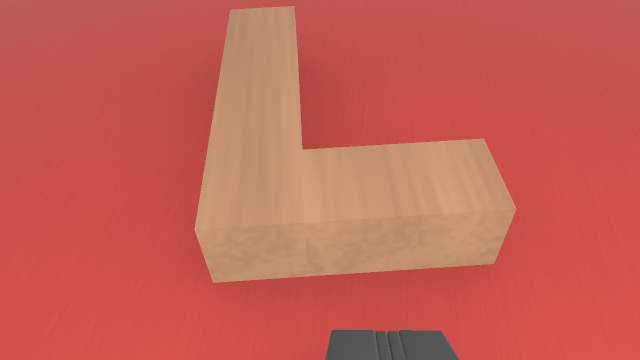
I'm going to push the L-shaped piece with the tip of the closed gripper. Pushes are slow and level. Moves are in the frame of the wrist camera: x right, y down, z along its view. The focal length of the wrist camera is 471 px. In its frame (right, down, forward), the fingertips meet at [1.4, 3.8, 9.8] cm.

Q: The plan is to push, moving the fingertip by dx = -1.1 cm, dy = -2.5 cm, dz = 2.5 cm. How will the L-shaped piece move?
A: It slides along with almost no turn.

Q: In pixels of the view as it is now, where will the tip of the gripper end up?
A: [332, 226]

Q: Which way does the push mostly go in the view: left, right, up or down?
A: up

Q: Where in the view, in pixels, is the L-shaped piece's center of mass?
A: [298, 140]
